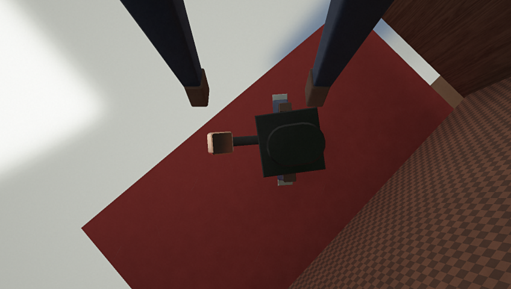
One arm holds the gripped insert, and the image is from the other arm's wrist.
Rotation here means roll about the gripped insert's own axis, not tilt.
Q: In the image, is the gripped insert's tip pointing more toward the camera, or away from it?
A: Toward

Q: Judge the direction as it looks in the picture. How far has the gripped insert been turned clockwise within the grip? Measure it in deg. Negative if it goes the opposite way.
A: -4
